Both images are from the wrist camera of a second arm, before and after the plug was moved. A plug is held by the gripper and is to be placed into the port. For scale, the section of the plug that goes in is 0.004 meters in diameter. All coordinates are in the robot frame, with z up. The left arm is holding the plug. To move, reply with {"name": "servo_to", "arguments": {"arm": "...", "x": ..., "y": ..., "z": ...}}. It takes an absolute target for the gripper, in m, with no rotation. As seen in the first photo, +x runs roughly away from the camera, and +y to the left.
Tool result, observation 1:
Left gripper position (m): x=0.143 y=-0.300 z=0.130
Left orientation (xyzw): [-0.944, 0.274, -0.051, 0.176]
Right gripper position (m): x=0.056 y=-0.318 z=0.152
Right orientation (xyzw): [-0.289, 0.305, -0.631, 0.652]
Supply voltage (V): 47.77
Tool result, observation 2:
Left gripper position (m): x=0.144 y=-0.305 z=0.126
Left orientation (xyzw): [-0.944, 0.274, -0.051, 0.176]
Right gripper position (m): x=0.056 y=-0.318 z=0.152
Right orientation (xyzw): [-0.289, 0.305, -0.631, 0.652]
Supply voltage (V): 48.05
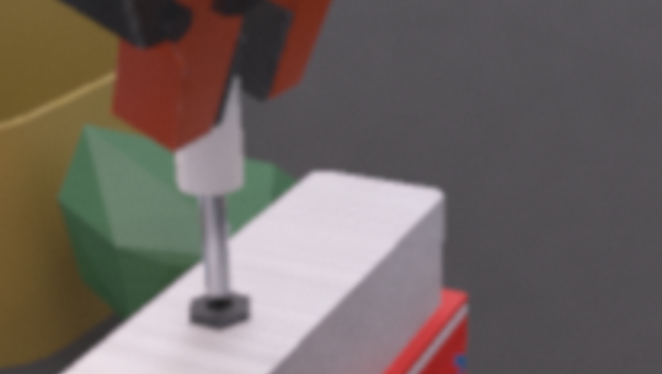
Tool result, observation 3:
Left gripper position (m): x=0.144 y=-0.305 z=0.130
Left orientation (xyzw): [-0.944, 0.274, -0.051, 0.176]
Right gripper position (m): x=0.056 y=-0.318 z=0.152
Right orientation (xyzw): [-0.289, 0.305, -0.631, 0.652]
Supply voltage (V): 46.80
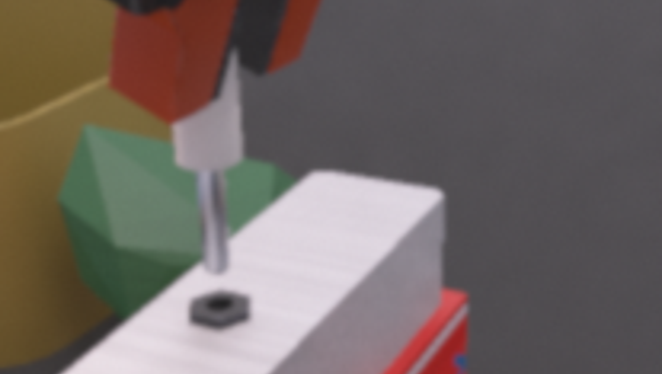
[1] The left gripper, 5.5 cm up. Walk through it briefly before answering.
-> Now at x=0.144 y=-0.305 z=0.130
Move by x=0.000 y=0.000 z=0.055
x: 0.144 + 0.000 = 0.144
y: -0.305 + 0.000 = -0.305
z: 0.130 + 0.055 = 0.185
Final answer: {"name": "servo_to", "arguments": {"arm": "left", "x": 0.144, "y": -0.305, "z": 0.185}}
